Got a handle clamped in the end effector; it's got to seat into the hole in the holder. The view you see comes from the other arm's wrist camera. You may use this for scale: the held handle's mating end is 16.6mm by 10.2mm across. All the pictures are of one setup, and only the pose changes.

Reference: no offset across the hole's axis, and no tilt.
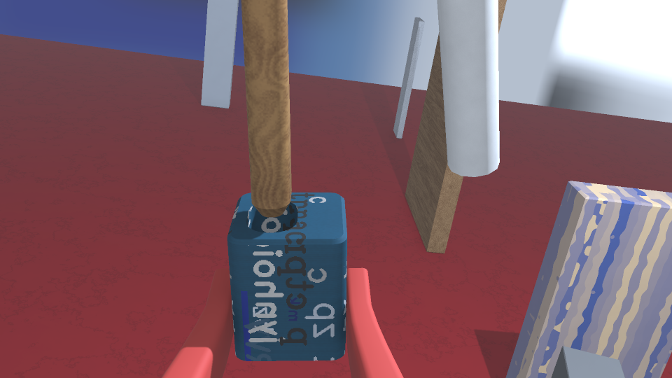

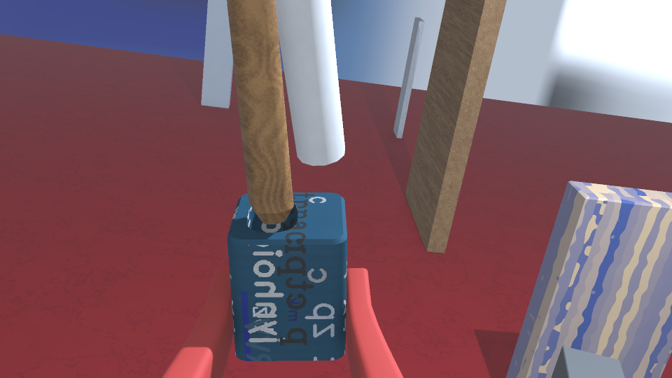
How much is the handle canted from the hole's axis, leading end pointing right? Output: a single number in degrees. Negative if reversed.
3.3
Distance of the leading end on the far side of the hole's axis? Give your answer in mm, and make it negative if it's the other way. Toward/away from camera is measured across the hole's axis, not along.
-5.4
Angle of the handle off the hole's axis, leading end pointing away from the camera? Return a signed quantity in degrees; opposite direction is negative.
-8.0
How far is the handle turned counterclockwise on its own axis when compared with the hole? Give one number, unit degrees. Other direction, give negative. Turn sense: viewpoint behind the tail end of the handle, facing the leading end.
18.0
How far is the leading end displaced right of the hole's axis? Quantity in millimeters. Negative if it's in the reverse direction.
-0.1
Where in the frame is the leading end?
(272, 218)

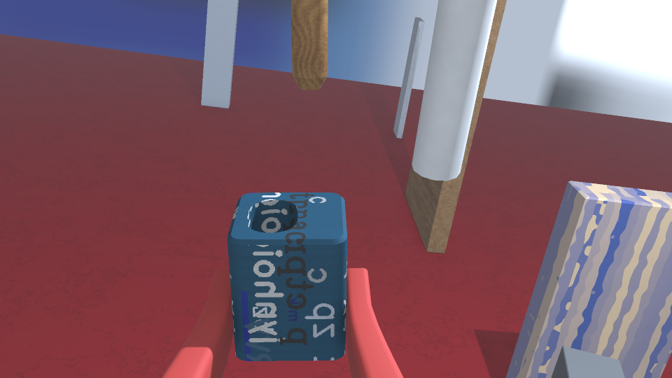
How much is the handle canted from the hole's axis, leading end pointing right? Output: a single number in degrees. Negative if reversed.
-0.3
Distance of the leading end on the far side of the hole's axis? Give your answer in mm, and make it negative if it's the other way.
31.1
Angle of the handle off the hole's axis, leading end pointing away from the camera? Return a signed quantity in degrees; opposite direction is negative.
-5.0
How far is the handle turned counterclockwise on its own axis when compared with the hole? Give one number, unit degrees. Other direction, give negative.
-2.5
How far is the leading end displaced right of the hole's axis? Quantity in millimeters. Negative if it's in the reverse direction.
11.5
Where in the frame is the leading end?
(310, 87)

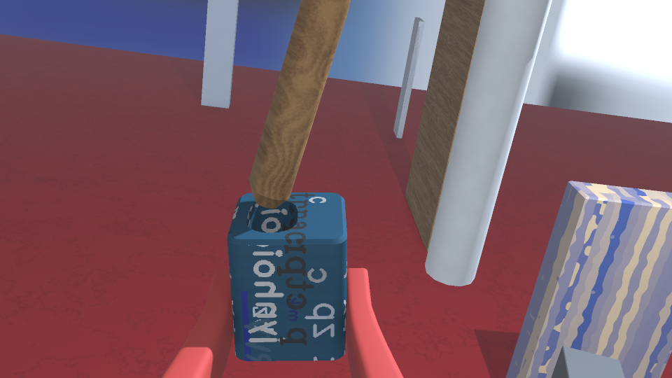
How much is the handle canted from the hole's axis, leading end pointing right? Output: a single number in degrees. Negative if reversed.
-18.1
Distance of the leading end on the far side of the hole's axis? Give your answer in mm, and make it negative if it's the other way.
5.2
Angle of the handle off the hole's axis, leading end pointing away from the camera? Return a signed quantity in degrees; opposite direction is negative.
-4.9
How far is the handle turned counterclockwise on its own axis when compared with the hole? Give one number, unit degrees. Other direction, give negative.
15.0
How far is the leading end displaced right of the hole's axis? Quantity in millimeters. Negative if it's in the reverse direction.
-2.0
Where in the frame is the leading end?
(264, 201)

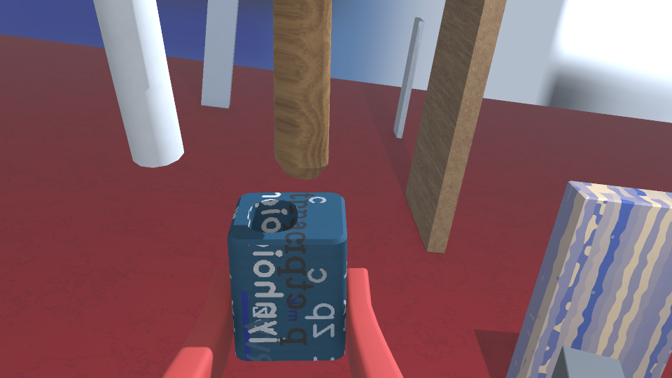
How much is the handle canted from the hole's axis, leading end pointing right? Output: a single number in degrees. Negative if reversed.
-1.4
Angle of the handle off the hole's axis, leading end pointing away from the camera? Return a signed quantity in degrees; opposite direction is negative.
-4.5
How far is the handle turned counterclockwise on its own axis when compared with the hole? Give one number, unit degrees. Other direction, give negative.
39.1
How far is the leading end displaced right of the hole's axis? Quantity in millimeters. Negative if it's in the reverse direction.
7.8
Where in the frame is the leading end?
(300, 174)

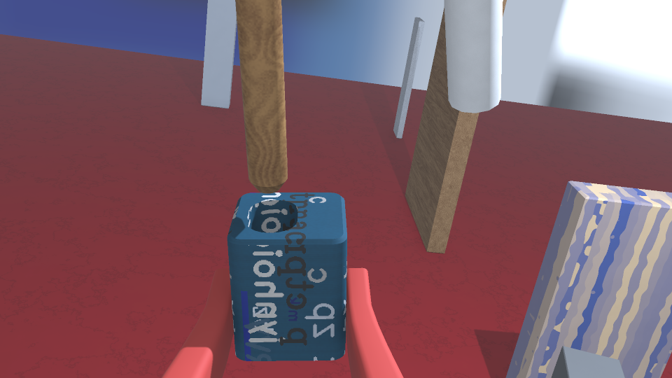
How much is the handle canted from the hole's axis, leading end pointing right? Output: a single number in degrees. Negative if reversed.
0.8
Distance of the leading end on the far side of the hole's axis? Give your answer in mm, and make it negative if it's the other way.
2.7
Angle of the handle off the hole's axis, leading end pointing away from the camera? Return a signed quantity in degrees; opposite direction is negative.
6.9
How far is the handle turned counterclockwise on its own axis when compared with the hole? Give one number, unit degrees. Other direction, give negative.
8.5
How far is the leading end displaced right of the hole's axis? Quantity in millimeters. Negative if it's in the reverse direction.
-0.9
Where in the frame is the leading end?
(268, 184)

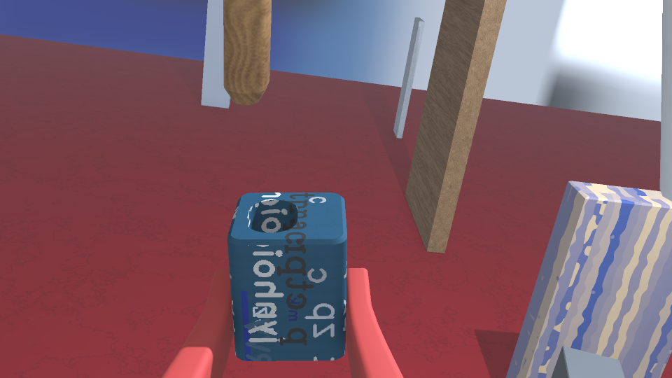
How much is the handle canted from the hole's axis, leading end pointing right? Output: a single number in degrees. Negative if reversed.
-3.4
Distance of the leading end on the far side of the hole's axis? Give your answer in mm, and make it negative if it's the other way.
-0.2
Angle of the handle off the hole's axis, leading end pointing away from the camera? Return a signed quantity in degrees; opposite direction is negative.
2.8
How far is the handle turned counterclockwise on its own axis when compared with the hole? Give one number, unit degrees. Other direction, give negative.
-2.2
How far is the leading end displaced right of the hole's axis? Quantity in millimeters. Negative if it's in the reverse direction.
-5.3
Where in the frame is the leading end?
(247, 98)

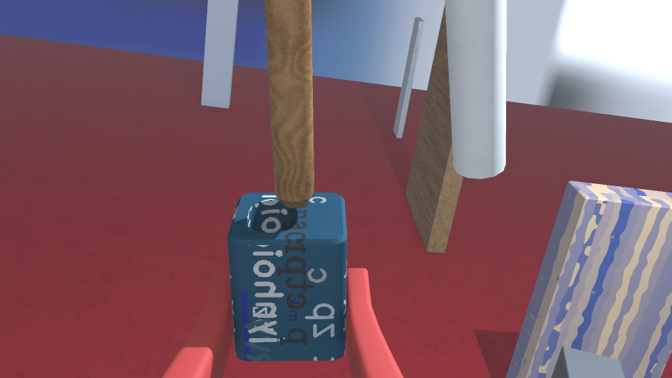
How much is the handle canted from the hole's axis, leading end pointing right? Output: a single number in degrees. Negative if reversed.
0.8
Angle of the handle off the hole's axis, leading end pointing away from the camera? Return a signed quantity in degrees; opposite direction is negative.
5.5
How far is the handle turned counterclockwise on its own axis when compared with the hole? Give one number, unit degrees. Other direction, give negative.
-0.2
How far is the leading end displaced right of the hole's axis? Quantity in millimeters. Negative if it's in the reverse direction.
6.2
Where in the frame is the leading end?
(295, 198)
